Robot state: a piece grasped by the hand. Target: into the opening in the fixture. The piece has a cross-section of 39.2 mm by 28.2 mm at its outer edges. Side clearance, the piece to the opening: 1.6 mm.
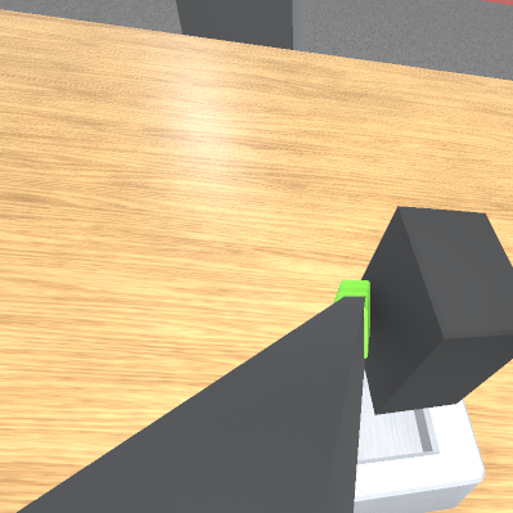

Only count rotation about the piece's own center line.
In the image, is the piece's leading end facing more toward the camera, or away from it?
Away

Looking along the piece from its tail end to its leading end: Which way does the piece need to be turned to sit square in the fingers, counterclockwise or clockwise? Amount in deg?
14.1° clockwise

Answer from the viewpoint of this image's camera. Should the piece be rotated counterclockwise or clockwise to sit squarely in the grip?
Clockwise
